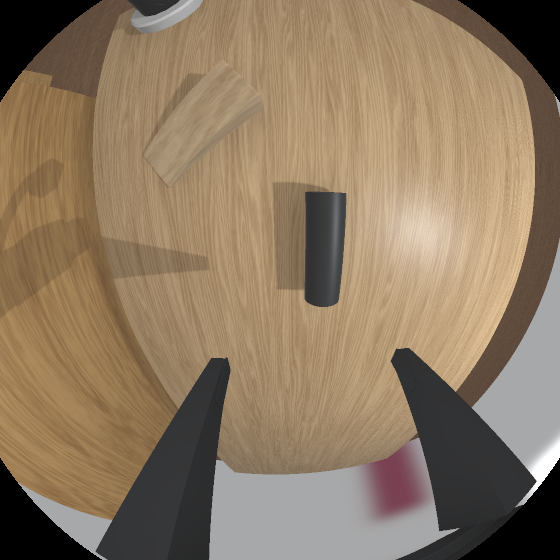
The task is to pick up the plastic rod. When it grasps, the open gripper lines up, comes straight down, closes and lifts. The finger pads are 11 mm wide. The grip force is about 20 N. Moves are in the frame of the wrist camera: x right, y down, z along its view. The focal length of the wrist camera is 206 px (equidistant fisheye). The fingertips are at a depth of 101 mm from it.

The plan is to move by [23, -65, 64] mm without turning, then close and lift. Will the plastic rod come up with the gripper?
No

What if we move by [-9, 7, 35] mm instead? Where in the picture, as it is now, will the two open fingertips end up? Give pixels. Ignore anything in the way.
[229, 352] and [358, 348]

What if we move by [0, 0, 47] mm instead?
[244, 339] and [363, 335]
